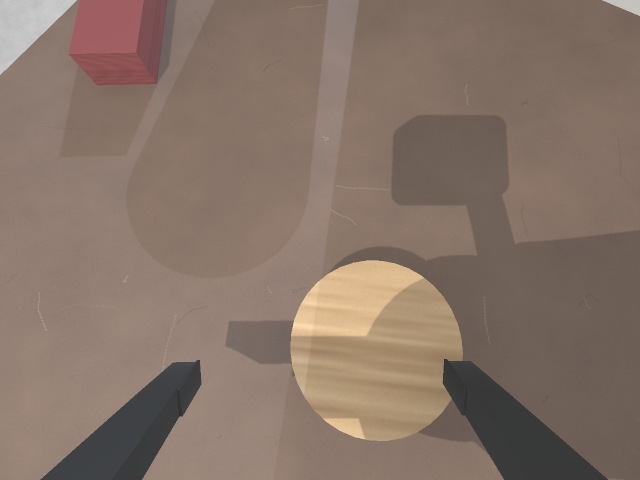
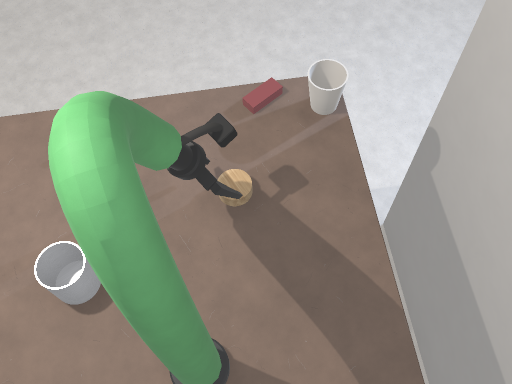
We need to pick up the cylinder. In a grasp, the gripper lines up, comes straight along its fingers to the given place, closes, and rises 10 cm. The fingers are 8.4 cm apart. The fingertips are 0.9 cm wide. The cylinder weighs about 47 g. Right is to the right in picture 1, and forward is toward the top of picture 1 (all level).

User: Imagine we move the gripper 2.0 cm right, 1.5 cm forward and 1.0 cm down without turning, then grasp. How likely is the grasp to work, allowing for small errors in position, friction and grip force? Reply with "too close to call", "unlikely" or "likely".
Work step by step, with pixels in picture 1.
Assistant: Open fingertips: [264, 326] and [481, 325]
Their height above the table: 1.9 cm
Way in: clear.
The fingers overlap it by 0.9 cm from their tips.
Width at the pads: 6.2 cm
Once gripped, the pads press on it head-on.
Weight: about 47 g
Center of mass: [371, 343]
The pads can hold that.
Answer: likely
